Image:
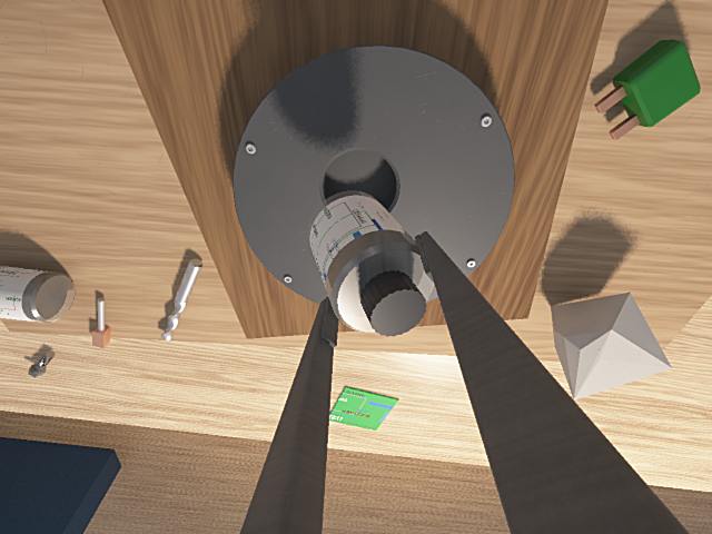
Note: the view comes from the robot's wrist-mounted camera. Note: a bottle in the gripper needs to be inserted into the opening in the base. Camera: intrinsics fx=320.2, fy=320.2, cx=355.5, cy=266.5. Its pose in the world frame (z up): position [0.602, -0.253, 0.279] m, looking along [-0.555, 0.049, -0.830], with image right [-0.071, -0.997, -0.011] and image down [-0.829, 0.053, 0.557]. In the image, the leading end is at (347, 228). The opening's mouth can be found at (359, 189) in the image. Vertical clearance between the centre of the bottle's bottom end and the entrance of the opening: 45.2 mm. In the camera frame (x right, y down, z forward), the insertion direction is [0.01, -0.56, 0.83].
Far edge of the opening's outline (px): (358, 223)
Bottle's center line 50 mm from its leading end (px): (380, 282)
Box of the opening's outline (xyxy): [322, 150, 396, 223]
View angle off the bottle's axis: 30°
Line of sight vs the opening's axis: 20°
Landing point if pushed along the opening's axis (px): (349, 196)

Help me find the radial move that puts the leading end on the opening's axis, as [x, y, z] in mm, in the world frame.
[4.2, -6.6, 0.0]

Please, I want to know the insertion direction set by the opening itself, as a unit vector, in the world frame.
[0.00, 0.00, -1.00]

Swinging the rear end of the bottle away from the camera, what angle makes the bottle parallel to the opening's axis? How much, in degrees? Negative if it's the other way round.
1

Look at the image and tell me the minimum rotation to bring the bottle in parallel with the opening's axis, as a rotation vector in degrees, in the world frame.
[-17, 1, 0]

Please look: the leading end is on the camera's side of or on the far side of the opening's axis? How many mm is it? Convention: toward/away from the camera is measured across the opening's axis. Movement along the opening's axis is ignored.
Far side, 4.9 mm

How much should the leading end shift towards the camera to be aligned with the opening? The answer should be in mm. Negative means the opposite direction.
4.9
